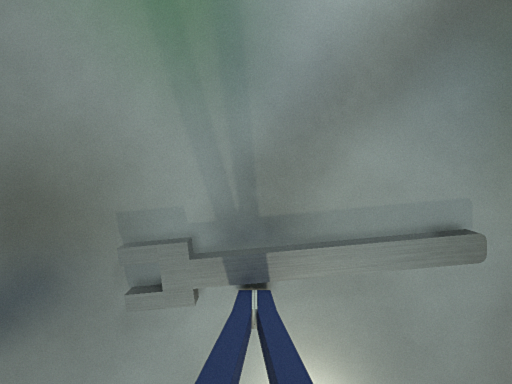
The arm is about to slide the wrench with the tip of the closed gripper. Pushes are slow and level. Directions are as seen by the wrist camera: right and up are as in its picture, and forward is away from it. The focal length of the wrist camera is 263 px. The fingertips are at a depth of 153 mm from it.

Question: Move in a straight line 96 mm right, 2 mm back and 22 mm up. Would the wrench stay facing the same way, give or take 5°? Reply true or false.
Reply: true

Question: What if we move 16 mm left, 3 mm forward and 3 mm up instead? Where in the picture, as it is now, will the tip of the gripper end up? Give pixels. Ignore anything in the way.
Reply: (228, 291)
